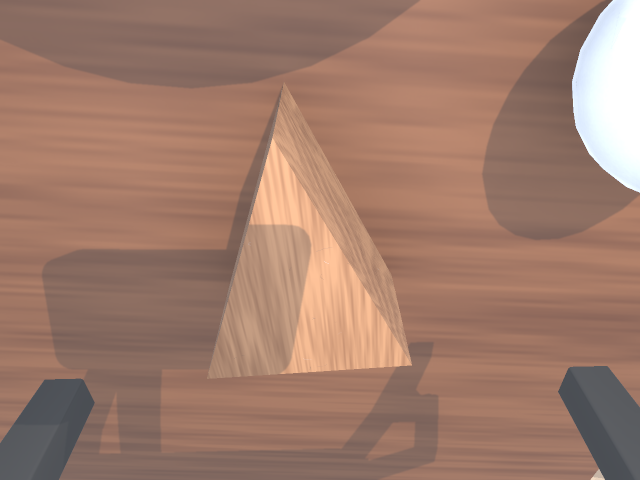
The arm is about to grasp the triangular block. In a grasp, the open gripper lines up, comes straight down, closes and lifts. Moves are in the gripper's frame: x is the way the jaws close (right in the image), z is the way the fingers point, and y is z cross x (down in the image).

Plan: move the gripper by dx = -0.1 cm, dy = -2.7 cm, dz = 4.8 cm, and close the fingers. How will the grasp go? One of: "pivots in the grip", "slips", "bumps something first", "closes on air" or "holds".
holds

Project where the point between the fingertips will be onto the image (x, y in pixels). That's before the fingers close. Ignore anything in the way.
[316, 185]

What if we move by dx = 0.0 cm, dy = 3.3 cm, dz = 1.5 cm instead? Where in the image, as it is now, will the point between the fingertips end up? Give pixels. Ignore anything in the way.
[326, 415]

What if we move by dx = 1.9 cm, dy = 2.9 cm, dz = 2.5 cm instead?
[384, 377]

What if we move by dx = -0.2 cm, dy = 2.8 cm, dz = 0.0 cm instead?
[321, 454]

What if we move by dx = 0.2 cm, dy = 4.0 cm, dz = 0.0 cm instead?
[333, 477]
